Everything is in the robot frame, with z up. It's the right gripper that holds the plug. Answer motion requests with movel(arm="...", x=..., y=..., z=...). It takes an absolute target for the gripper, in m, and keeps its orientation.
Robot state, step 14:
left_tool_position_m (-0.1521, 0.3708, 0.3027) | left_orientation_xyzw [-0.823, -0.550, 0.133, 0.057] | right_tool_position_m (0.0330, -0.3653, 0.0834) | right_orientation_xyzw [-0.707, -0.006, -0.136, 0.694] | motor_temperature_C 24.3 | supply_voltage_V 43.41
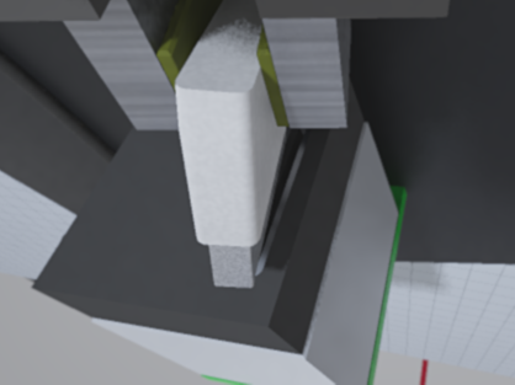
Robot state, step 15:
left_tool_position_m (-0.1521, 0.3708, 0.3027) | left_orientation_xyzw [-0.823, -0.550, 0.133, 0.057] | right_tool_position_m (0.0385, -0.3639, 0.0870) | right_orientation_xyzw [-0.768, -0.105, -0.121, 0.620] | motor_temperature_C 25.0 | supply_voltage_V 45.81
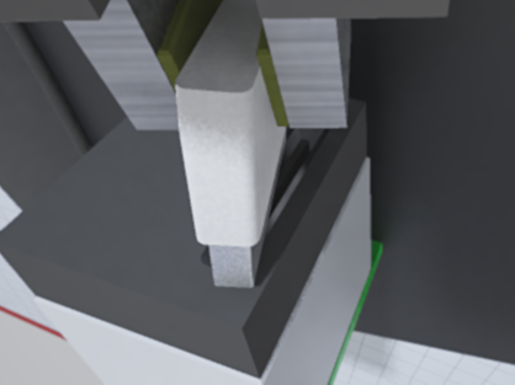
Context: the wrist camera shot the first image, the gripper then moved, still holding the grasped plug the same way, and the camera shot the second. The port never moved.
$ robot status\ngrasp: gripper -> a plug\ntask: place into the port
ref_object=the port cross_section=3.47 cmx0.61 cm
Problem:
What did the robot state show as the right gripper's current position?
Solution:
(0.0385, -0.3639, 0.0870)
